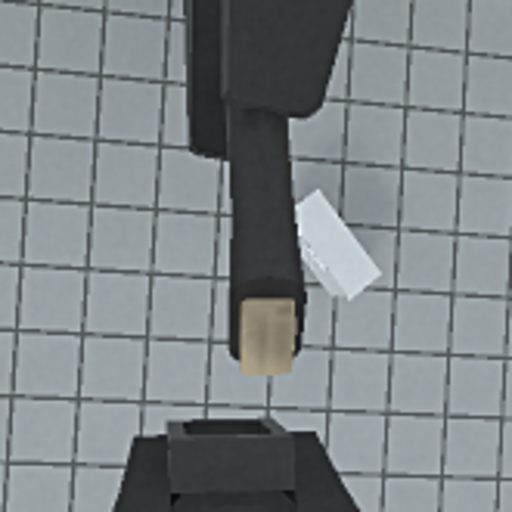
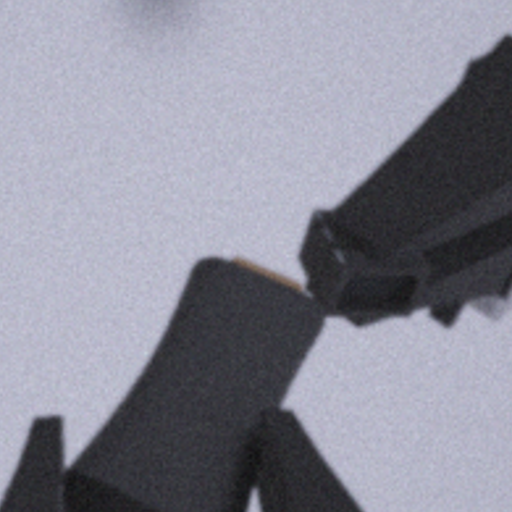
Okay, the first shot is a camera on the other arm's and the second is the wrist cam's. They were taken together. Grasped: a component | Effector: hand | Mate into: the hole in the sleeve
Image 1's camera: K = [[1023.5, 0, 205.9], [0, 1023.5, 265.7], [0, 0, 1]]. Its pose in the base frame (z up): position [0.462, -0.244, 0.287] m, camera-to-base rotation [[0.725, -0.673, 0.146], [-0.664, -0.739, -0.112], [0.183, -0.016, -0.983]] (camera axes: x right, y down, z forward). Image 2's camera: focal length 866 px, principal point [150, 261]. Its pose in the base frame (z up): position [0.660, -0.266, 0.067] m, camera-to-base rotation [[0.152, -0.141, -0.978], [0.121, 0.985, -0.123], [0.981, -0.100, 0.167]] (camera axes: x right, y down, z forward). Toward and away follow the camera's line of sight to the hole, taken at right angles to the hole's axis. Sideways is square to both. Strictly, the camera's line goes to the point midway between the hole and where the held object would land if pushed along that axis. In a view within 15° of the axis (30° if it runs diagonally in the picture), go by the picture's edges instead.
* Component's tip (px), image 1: [267, 353]
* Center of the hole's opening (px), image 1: [225, 427]
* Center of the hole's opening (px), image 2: [377, 293]
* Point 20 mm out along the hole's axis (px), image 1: [222, 279]
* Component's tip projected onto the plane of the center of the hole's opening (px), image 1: [268, 404]
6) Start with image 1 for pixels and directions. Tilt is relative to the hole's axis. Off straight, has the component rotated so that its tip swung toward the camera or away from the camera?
Toward the camera
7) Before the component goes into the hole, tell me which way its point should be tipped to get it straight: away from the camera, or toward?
Away
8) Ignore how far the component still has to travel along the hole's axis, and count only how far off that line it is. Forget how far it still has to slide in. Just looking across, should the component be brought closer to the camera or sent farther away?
closer
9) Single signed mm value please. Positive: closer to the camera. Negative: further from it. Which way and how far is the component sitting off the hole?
-33.8
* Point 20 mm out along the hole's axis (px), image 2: [410, 355]
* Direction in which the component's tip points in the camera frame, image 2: [0.36, -0.51, 0.78]
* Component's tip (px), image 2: [263, 284]
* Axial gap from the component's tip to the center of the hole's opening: 8.5 mm
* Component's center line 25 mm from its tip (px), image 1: [262, 232]
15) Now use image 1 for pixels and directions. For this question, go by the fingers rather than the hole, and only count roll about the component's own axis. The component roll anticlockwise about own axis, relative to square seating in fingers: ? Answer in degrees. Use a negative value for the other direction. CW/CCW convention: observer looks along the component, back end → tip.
-12.9
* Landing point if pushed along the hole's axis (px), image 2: [253, 258]
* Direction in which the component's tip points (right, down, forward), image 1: [0.01, 0.83, -0.56]
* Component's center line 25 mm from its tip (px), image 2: [228, 355]
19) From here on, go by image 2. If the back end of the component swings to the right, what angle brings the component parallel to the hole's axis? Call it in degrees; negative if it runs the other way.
24.1
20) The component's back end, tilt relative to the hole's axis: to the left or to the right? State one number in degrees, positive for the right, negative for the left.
-24.1
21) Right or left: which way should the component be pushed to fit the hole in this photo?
It should be pushed to the right.
